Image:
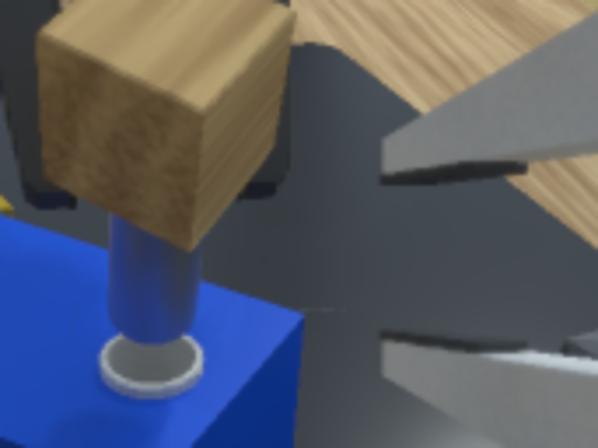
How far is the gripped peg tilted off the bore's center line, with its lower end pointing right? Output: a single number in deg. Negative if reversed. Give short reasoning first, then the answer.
Lower end at (152,308)
50 mm back along its center line: (165,106)
If it were straight, that would be at (153,45)
The difference has a component of 12.2 px right
At about 6.65 px/mm, that's 12.2 / 6.65 = 1.8 mm
Its rear end leans asin(1.8 / 50) = 2° that way, so its lower end points left
=> -2
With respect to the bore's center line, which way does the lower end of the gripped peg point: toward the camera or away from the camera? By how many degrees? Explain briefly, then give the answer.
If it were straight, the gripped peg would be seen about 56° from end-on
It's seen about 36° from end-on
Its rear end leans 56 - 36 = 20° toward the camera, so its lower end points away from the camera
=> away, 20 degrees
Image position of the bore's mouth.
(151,356)
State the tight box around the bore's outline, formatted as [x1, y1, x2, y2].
[107, 330, 195, 383]
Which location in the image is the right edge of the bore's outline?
(196,355)
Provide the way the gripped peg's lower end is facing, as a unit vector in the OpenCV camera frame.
[-0.15, 0.62, 0.77]
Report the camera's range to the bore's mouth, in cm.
21.3 cm
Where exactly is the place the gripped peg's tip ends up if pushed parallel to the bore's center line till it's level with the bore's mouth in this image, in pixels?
(152,363)
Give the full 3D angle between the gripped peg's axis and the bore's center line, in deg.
20 degrees
